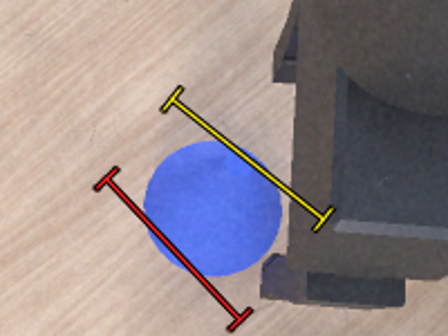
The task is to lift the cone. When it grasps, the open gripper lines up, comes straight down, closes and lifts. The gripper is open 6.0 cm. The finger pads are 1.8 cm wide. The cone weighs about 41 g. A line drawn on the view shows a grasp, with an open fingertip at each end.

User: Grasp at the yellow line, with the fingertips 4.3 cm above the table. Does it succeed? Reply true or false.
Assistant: true
